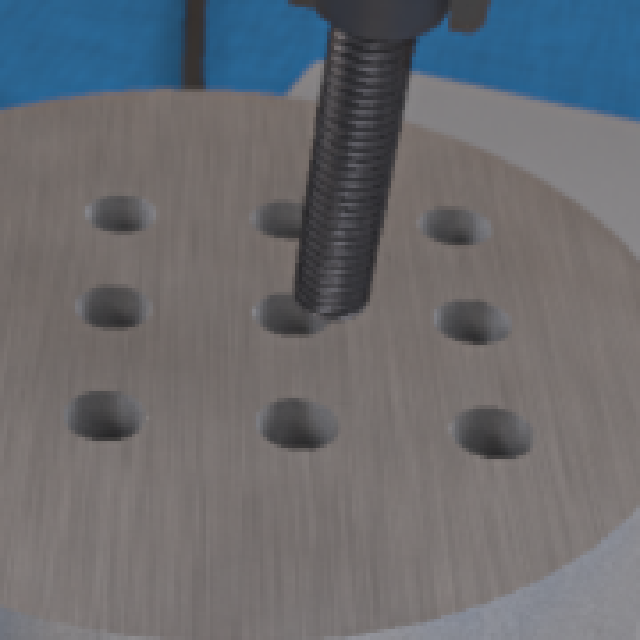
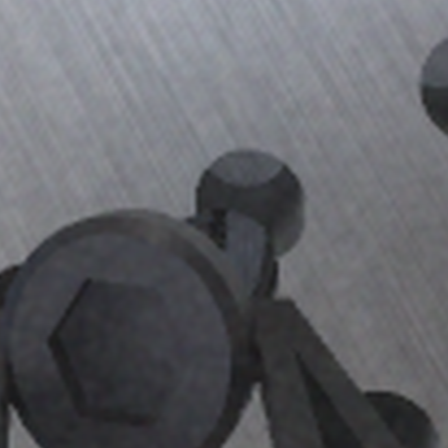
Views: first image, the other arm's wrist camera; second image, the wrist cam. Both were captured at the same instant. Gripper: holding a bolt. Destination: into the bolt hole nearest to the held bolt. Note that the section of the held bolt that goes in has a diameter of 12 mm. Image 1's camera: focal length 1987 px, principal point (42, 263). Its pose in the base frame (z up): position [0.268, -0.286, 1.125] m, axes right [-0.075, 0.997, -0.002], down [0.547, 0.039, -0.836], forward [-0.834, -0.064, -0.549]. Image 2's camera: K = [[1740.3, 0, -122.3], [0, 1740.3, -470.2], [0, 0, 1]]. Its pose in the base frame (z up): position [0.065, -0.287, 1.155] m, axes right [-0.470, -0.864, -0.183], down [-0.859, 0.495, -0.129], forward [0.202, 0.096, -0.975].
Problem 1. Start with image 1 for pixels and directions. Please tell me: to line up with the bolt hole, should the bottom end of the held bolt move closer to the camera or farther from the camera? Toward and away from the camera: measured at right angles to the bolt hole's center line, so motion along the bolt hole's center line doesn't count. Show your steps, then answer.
Image 1: tip at (330, 295), bolt hole at (297, 424)
Image 2: tip at (224, 266), bolt hole at (250, 206)
Let g be the gap along the axis, d the offset away from image 1's camera, and s the offset to the right in image 1
s ≈ 3.2 mm
In image 1 it looks 19.7 mm out along the axis: 0.79 g + 0.61 d = 19.7
In image 2 it looks 5.9 mm out along the axis: 0.23 g + 0.92 d + 0.32 s = 5.9
Solving: g = 25.8 mm, d = -1.2 mm
So: Farther
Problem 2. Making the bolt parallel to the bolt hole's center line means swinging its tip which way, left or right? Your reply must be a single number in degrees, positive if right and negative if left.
3
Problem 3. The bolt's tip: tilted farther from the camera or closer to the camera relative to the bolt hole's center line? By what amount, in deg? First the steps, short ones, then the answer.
If it were straight, the bolt would be seen about 56° from end-on
It's seen about 45° from end-on
Its tail end leans 56 - 45 = 11° closer to the camera, so its tip points farther from the camera
So: 11 deg farther
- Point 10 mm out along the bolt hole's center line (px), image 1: (302, 373)
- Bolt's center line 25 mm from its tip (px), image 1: (350, 173)
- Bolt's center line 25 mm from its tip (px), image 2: (192, 291)
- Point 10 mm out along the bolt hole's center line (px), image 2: (252, 227)
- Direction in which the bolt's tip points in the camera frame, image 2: [0.30, 0.29, 0.91]
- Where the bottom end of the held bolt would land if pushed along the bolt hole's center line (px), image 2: (221, 206)
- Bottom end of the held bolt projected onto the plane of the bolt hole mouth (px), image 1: (317, 430)
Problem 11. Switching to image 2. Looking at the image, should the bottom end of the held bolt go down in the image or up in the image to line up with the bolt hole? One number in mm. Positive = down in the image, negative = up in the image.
-0.2
